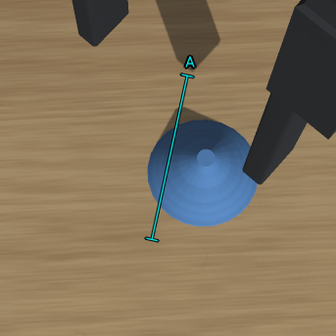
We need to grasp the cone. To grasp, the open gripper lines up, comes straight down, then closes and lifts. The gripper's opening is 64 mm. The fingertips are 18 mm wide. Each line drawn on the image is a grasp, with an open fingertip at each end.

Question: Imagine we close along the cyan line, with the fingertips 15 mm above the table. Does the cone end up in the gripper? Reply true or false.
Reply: false
